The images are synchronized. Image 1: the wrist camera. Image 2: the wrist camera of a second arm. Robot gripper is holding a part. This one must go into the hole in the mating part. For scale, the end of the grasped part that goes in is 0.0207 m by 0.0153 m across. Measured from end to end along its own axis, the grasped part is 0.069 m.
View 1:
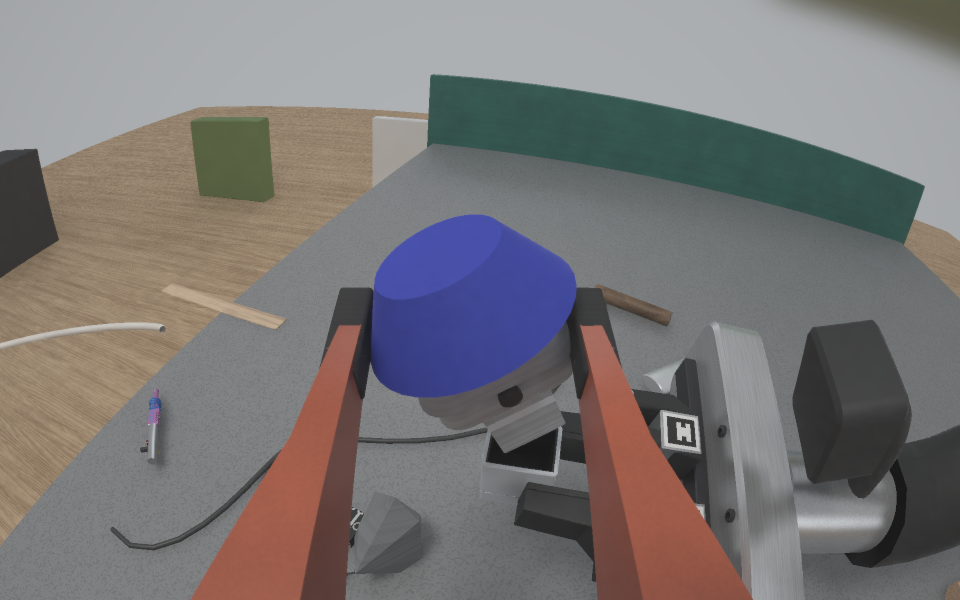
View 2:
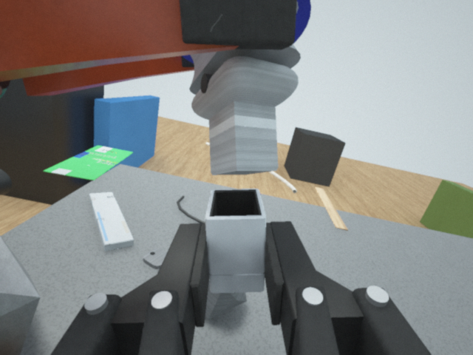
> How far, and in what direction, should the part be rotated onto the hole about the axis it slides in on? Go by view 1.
28 degrees clockwise
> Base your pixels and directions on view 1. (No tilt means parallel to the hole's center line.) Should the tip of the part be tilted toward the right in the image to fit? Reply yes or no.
no
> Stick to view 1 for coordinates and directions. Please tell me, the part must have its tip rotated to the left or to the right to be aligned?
To the left.
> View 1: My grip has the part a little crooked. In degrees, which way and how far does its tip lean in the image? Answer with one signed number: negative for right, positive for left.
-22°
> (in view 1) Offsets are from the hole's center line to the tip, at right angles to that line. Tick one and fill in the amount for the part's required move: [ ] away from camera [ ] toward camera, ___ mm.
Toward camera, 2.7 mm
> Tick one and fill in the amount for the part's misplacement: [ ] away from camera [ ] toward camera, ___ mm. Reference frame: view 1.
Away from camera, 2.7 mm
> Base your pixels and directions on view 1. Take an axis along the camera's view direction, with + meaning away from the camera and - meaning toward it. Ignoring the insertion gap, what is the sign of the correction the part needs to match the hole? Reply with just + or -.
-
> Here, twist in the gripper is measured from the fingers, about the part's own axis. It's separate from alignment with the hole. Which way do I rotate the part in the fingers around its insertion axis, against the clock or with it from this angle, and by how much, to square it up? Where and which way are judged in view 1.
With the clock, 16°
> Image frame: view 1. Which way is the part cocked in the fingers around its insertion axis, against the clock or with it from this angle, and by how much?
Against the clock, 16°
